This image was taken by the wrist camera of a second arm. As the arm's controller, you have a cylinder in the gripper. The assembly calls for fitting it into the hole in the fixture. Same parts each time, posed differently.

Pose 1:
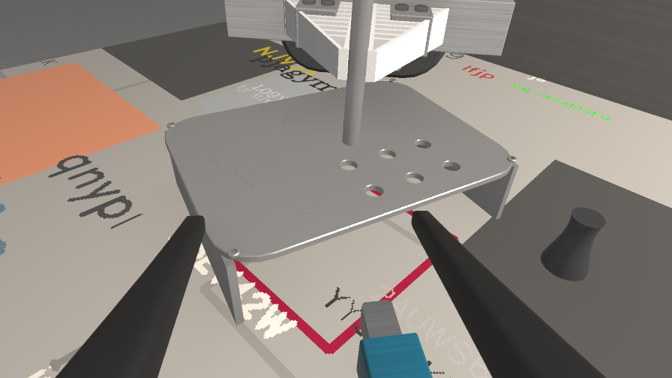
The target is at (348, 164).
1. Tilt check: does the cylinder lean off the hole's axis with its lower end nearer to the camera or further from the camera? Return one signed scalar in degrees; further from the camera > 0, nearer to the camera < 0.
7.1

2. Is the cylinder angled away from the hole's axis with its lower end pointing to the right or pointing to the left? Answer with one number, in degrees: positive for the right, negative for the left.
-1.2

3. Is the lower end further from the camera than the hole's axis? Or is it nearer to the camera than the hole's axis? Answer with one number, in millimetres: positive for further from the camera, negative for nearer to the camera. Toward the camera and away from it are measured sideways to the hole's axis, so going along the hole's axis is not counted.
1.4
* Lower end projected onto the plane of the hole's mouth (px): (348, 162)
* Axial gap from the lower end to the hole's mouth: 10.6 mm

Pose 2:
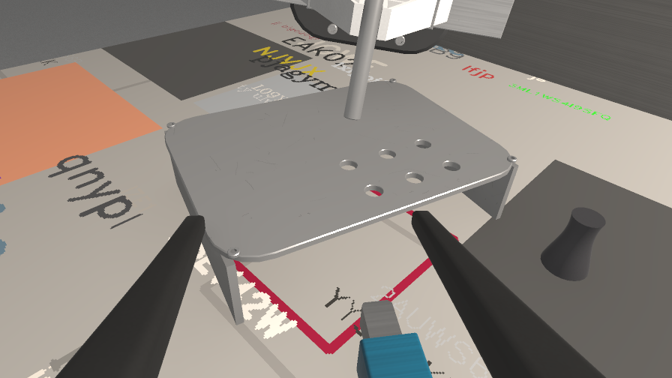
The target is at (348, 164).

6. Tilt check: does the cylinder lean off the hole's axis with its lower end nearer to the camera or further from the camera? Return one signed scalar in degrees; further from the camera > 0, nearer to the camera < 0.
-16.0

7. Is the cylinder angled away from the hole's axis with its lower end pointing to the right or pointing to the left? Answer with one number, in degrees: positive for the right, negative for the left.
-7.0

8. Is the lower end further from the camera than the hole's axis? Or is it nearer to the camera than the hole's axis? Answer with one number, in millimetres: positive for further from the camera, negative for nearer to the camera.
1.3
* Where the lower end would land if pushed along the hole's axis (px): (348, 163)
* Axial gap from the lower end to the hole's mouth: 21.5 mm

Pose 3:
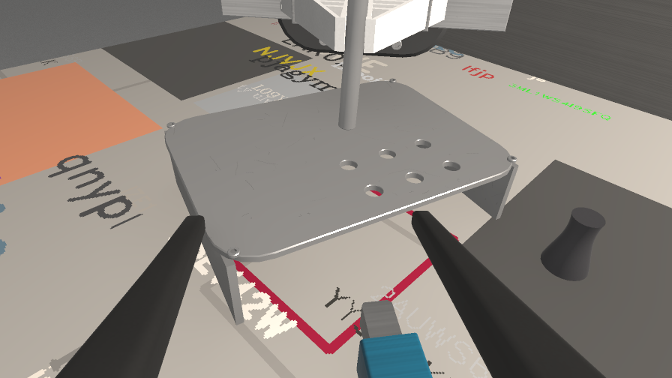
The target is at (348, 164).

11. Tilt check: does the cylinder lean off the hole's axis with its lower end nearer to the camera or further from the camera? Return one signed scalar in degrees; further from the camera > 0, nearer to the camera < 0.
0.1

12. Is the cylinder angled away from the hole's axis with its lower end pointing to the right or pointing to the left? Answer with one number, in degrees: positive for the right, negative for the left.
-1.6

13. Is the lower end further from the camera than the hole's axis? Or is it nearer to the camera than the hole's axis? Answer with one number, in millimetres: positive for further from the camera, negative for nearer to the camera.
-3.3
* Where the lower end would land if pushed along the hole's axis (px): (344, 169)
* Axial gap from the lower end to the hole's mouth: 20.3 mm

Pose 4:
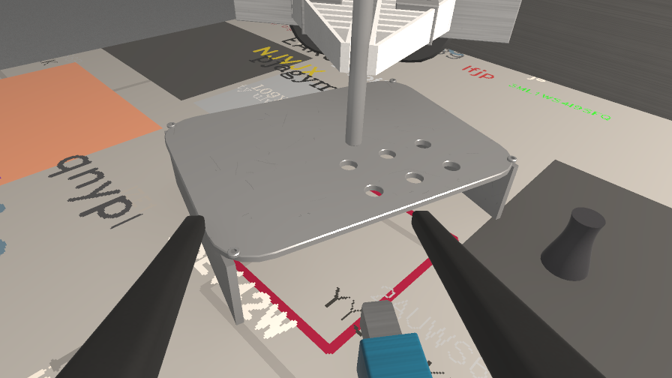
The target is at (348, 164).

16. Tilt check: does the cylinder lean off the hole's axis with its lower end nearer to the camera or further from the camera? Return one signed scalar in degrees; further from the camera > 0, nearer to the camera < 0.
0.0

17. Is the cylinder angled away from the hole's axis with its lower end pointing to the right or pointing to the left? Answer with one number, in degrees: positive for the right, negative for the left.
0.0

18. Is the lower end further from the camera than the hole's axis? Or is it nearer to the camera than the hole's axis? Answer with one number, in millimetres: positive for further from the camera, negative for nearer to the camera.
0.6
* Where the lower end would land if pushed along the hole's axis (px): (351, 164)
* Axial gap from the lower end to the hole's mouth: 10.9 mm

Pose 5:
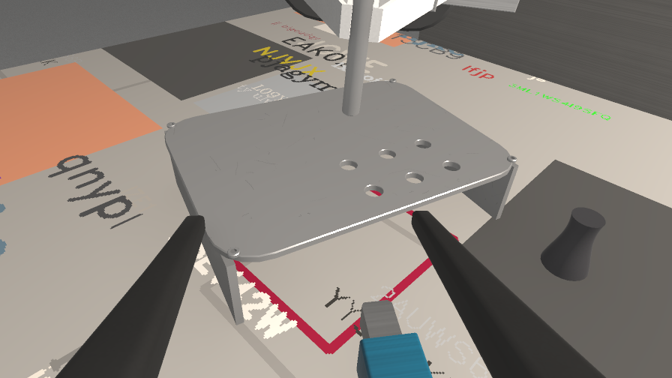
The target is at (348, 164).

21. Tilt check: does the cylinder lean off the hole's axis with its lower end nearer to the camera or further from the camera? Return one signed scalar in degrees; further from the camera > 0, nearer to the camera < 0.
8.0

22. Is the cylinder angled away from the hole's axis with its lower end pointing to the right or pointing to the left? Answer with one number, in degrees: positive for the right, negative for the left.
-2.6

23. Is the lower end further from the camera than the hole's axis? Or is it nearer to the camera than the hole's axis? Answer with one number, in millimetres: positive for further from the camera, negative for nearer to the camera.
-2.4
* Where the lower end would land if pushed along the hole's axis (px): (346, 168)
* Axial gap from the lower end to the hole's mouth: 26.2 mm

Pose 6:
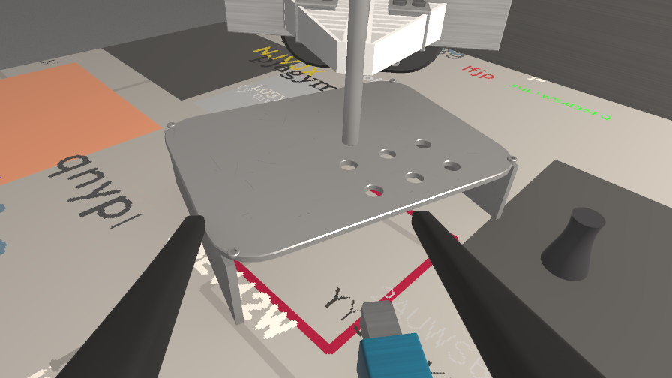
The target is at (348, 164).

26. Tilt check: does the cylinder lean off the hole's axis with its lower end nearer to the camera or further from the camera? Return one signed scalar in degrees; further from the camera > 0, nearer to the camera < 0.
0.0

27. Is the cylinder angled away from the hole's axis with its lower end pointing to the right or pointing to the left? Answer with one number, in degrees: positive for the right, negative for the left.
0.0

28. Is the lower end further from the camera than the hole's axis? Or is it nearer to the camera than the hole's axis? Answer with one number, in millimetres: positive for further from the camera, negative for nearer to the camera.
0.0
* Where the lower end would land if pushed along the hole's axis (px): (348, 164)
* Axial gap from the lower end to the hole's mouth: 11.2 mm

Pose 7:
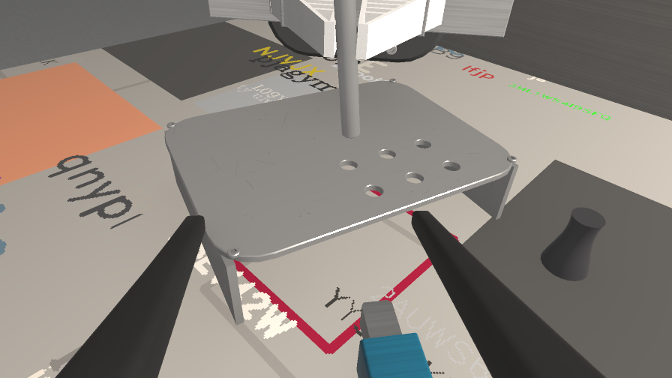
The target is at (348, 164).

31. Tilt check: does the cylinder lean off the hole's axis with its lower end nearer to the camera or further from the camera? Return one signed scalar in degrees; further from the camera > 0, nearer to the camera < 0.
1.6

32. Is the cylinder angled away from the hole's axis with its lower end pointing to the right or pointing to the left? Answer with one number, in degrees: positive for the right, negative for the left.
5.6

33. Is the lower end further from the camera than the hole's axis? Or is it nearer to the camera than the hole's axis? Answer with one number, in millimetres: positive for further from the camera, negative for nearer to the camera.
-11.4
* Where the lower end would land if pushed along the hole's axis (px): (347, 180)
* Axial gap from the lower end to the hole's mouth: 21.6 mm

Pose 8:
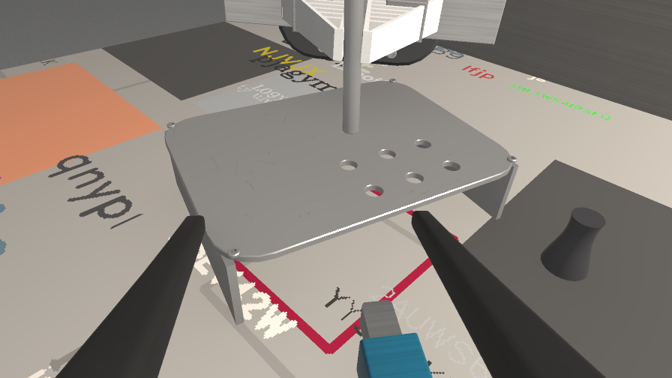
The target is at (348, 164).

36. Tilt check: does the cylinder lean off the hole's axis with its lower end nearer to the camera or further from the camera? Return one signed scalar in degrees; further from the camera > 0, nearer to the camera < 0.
0.6

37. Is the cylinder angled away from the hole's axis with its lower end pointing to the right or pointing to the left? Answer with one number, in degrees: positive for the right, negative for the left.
1.9

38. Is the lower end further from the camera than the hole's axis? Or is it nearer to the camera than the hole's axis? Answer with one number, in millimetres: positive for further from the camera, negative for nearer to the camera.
4.1
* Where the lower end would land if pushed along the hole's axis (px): (348, 159)
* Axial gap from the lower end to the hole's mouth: 14.3 mm
